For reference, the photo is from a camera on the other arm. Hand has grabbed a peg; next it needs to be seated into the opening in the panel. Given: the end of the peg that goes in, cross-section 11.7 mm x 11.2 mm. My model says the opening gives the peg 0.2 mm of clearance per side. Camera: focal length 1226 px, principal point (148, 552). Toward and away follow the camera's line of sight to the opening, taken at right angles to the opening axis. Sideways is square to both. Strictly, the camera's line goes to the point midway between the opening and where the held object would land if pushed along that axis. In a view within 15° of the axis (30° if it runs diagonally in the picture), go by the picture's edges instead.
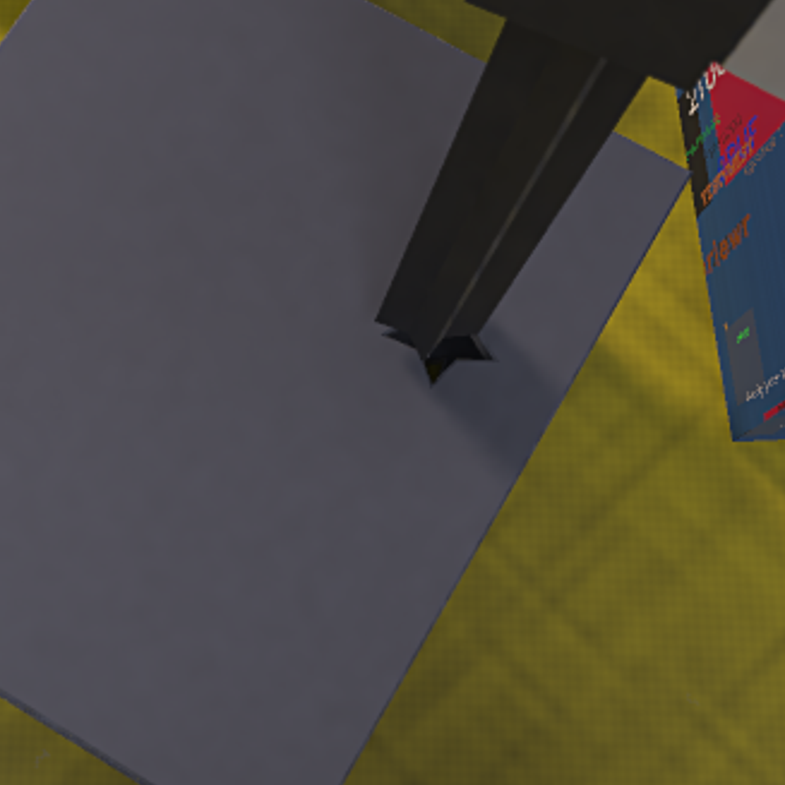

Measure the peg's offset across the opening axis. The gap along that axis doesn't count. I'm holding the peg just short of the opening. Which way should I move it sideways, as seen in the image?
Right.
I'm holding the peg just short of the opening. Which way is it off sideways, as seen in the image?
Left.
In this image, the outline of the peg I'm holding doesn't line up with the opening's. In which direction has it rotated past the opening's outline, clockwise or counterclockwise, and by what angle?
Counterclockwise, 6°.
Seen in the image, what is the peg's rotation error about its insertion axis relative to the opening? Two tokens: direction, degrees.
anticlockwise 6
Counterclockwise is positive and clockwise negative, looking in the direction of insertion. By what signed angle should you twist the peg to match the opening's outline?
-6°
